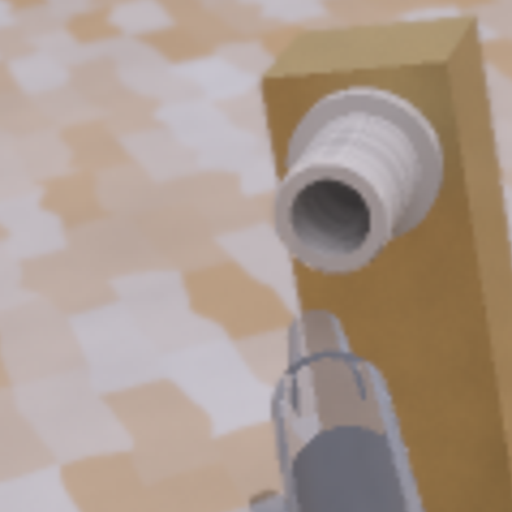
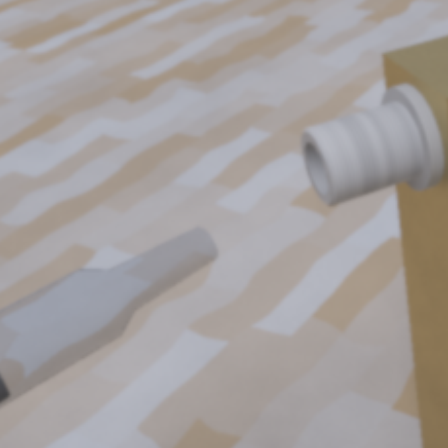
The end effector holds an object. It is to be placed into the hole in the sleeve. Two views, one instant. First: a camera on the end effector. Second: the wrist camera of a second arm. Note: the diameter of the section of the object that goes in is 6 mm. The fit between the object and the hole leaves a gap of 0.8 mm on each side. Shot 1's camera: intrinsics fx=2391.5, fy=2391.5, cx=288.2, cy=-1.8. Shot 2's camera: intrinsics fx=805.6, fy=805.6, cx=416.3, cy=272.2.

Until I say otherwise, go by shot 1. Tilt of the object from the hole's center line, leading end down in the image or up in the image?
Down
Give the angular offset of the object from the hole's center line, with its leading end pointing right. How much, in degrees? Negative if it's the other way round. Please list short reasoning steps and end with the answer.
Leading end at [315, 335]
30 mm back along its center line: [347, 483]
If it were straight, that would be at [220, 496]
The difference has a component of 123.4 px right
At about 13.33 px/mm, that's 123.4 / 13.33 = 9.3 mm
Its tail end leans asin(9.3 / 30) = 18° that way, so its leading end points left
Final answer: -18
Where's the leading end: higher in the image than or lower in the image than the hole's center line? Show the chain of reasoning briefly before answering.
Leading end at [315, 335], hole at [330, 218]
Gap along the axis ≈ 17.2 mm
Pushed straight in, it lands at [358, 262]
Its miss has a component of 41.6 px down in the image
Scale that way ≈ 10.19 px/mm
Offset = 41.6 / 10.19 = 4.1 mm
Final answer: Lower
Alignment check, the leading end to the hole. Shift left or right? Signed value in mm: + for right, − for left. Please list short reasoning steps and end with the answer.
Leading end at [315, 335], hole at [330, 218]
Gap along the axis ≈ 17.2 mm
Pushed straight in, it lands at [358, 262]
Its miss has a component of 28.6 px right
Scale that way ≈ 10.67 px/mm
Offset = 28.6 / 10.67 = 2.7 mm
Final answer: -2.7
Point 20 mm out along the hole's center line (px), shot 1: [276, 300]
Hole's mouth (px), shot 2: [316, 168]
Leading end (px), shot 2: [206, 242]
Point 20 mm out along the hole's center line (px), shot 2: [173, 214]
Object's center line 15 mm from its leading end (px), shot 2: [104, 299]
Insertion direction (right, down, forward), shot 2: [0.88, -0.34, 0.34]
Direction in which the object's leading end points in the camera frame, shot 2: [0.68, -0.48, 0.55]
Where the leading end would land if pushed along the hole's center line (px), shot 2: [326, 202]
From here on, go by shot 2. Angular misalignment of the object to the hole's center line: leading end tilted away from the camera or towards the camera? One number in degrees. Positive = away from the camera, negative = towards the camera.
16
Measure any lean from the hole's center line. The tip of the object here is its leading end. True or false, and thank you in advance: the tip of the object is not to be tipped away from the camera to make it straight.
True
